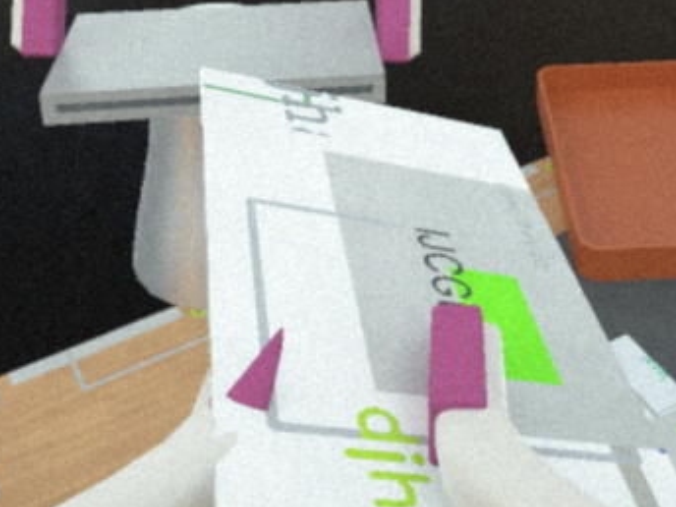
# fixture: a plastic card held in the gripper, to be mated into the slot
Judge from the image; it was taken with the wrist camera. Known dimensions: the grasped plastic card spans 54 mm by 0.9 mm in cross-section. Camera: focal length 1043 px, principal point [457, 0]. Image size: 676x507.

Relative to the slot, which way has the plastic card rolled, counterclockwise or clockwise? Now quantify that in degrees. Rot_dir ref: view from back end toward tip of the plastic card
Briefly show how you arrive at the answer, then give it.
Across its tip, its midline runs from [209, 70] to [491, 130]
Matched to the slot, that would run from [203, 117] to [501, 87]
So it's rolled about 20° clockwise
Final answer: Clockwise, 20°

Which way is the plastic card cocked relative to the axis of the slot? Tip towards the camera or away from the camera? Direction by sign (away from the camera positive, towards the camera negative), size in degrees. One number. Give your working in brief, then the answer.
Tip at [357, 102]
50 mm back along its center line: [415, 294]
If it were straight, that would be at [387, 273]
The difference has a component of 24.7 px away from the camera
At about 6.6 px/mm, that's 24.7 / 6.6 = 3.7 mm
Its back end leans asin(3.7 / 50) = 4° that way, so its tip points towards the camera
Final answer: -4

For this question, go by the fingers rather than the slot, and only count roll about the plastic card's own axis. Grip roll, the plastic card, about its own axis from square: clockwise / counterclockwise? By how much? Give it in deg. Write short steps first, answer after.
Across its tip, its midline runs from [209, 70] to [491, 130]
Square in the fingers, that would run from [204, 120] to [501, 84]
So it's rolled about 21° clockwise
Final answer: Clockwise, 21°

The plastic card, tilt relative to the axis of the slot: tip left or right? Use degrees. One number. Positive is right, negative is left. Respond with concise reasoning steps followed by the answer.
Tip at [357, 102]
50 mm back along its center line: [415, 294]
If it were straight, that would be at [387, 273]
The difference has a component of 28.2 px right
At about 7.8 px/mm, that's 28.2 / 7.8 = 3.6 mm
Its back end leans asin(3.6 / 50) = 4° that way, so its tip points left
Final answer: -4

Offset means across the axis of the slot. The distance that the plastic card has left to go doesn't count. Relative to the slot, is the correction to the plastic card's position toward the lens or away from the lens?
Away from the lens

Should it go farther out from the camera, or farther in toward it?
Farther out from the camera, 2.2 mm.

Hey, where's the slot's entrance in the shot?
[217, 98]

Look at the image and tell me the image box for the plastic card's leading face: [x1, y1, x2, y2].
[208, 68, 492, 132]

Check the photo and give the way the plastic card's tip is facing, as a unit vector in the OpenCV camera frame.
[-0.23, -0.41, 0.88]

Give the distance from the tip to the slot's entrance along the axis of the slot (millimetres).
8.5 mm

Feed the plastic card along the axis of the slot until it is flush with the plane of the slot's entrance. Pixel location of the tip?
[353, 81]

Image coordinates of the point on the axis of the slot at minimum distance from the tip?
[215, 120]
